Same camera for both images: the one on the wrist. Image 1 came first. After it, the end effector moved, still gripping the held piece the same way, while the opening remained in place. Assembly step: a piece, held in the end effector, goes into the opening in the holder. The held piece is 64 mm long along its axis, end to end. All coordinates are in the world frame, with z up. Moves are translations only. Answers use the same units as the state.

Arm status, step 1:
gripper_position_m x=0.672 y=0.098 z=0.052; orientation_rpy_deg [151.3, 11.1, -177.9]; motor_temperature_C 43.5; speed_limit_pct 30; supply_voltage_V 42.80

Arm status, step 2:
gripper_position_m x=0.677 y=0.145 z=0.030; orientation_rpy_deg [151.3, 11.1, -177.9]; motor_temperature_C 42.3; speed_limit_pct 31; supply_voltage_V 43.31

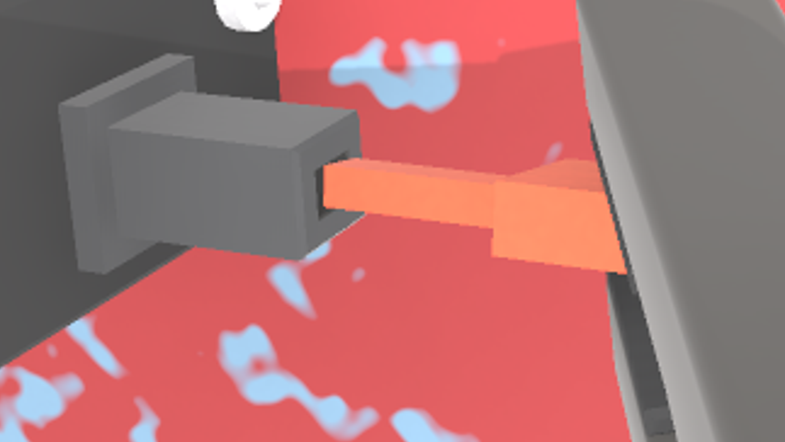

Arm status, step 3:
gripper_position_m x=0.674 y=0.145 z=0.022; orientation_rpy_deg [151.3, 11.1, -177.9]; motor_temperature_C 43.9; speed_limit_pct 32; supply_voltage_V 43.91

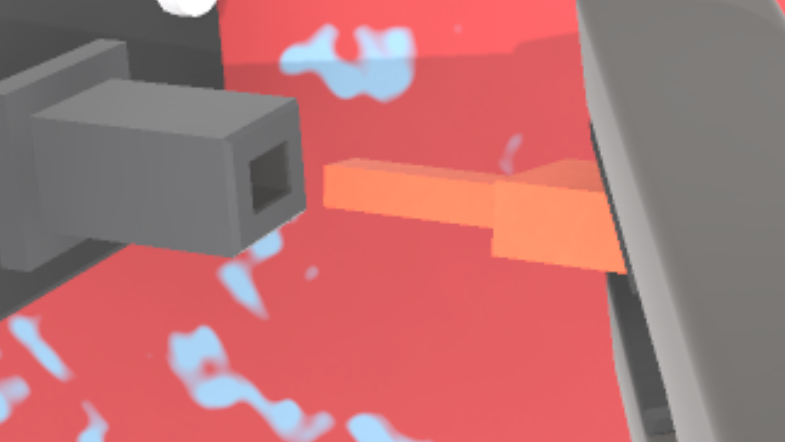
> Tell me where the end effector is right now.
x=0.674 y=0.145 z=0.022
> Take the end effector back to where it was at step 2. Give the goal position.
x=0.677 y=0.145 z=0.030
